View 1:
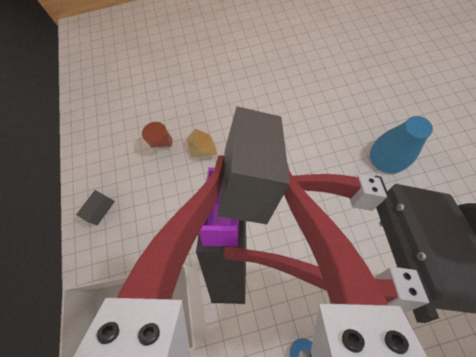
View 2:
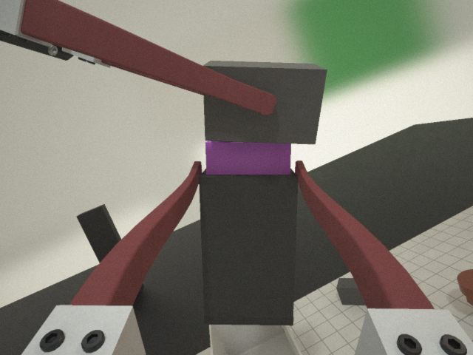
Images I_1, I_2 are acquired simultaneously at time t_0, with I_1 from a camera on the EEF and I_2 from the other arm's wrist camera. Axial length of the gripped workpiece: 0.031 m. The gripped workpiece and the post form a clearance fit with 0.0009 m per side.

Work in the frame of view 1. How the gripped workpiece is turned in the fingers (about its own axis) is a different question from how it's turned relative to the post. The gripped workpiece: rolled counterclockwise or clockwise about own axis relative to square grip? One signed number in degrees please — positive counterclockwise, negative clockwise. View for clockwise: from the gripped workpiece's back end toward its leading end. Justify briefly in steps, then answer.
Across its leading end, its midline runs from (221, 179) to (265, 187)
Square in the fingers, that would run from (221, 179) to (265, 187)
So it's rolled about 0°
=> 0
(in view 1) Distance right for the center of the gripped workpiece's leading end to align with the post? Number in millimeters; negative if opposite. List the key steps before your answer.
Leading end at (243, 183), post at (220, 195)
Gap along the axis ≈ 4.2 mm
Pushed straight on, it lands at (243, 188)
Its miss has a component of 23.2 px right
Scale that way ≈ 1.83 px/mm
Offset = 23.2 / 1.83 = 12.7 mm
=> -12.7
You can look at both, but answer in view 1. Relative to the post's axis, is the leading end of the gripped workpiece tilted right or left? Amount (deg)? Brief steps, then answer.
Leading end at (243, 183)
30 mm back along its center line: (259, 142)
If it were straight, that would be at (242, 141)
The difference has a component of 16.8 px right
At about 2.15 px/mm, that's 16.8 / 2.15 = 7.8 mm
Its back end leans asin(7.8 / 30) = 15° that way, so its leading end points left
=> 15° left
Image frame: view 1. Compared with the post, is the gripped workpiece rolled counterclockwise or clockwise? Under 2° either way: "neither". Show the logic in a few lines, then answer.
Across its leading end, its midline runs from (221, 179) to (265, 187)
Matched to the post, that would run from (221, 179) to (265, 187)
So it's rolled about 0°
=> neither
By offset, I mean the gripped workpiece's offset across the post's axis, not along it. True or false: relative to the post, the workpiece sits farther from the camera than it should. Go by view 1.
True
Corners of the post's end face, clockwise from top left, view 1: (208, 167), (239, 167), (236, 230), (198, 230)
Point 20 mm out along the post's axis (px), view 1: (217, 170)
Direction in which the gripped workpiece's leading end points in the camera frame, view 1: [-0.24, 0.67, 0.70]
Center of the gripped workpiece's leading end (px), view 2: (259, 133)
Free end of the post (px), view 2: (248, 140)
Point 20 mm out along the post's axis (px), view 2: (248, 101)
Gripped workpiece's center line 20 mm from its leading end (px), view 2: (261, 91)
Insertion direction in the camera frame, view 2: [0.01, 0.98, 0.20]
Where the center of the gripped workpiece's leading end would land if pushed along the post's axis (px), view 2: (259, 142)
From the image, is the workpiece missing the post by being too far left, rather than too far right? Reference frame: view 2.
No
